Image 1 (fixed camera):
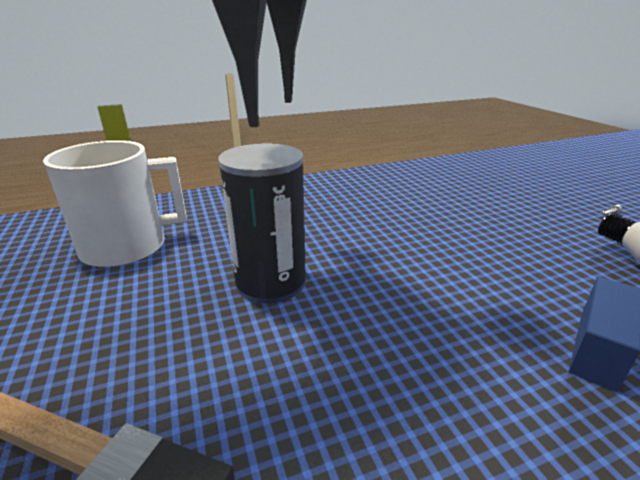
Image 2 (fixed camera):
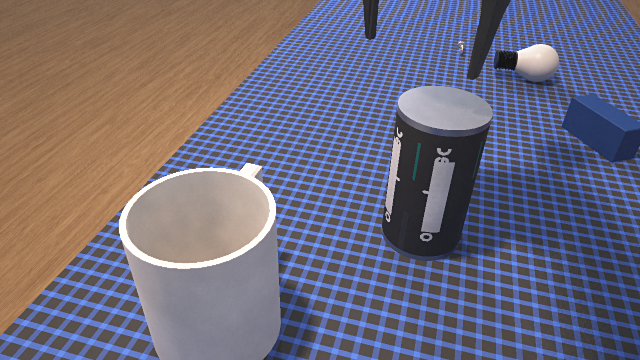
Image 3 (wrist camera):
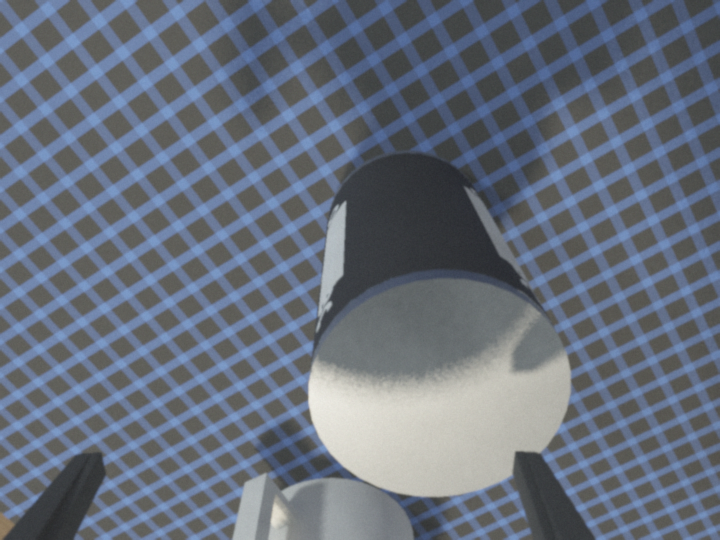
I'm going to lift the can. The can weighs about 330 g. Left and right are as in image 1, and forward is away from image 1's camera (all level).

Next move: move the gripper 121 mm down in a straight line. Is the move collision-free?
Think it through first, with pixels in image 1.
Path of the gripper's tip: (273, 113) to (280, 240)
Height above the table: 148 mm to 27 mm
After 27 mm, a finger hits the can at (261, 162).
Answer: No.
